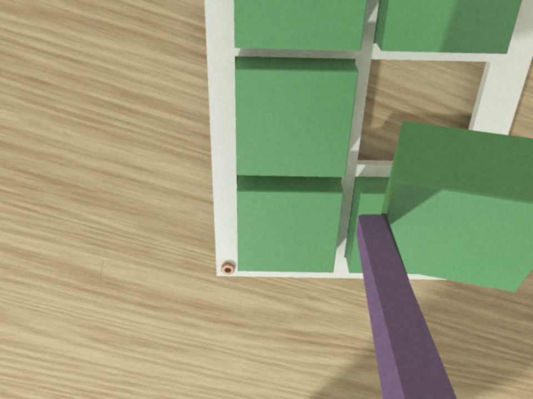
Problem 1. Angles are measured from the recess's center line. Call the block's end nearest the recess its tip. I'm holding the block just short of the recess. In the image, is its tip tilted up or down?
Up
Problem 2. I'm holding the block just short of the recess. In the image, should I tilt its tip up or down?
Down
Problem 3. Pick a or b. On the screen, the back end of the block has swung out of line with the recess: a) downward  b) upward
a
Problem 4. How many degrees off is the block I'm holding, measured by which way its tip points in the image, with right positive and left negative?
14°
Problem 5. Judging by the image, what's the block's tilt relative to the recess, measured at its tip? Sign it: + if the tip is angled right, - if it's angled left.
14°
